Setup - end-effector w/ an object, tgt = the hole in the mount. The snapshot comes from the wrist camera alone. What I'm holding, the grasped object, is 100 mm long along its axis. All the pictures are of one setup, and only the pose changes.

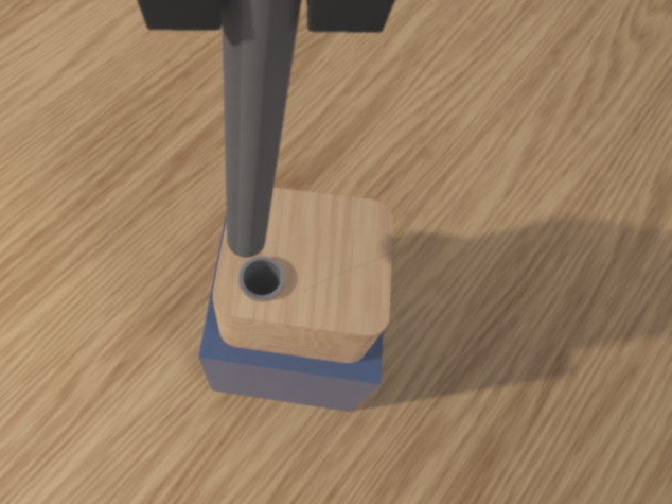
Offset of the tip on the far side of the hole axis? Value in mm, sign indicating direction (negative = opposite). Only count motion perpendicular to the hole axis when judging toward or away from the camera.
+0.8
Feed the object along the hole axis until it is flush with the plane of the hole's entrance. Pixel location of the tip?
(247,274)
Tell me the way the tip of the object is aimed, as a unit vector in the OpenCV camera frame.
[-0.03, 0.39, 0.92]

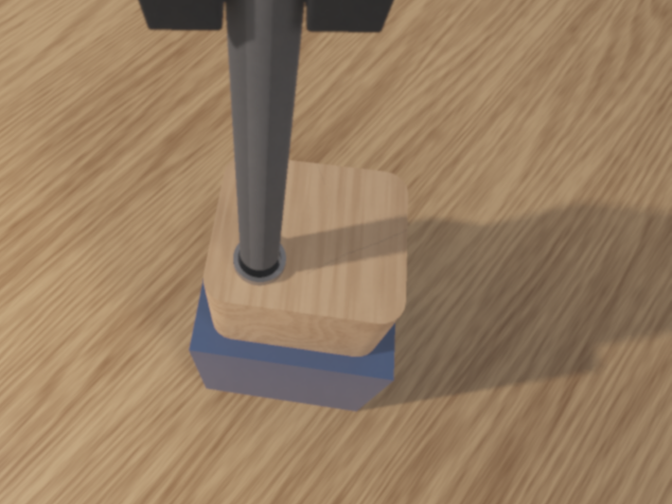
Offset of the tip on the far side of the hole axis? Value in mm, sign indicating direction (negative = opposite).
0.0
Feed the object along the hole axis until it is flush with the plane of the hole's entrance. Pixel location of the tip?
(259,257)
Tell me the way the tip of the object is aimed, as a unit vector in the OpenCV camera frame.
[0.01, 0.43, 0.90]

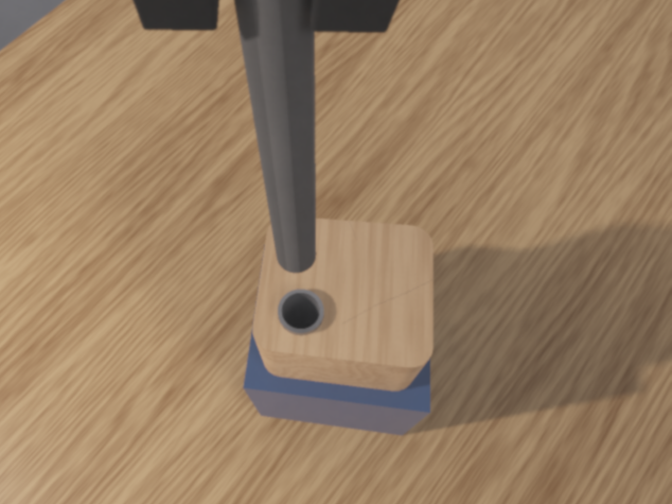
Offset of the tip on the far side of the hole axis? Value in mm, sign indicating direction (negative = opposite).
+4.8
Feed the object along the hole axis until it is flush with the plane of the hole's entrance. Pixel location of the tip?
(299,295)
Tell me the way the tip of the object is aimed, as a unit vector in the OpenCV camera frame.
[0.12, 0.44, 0.89]
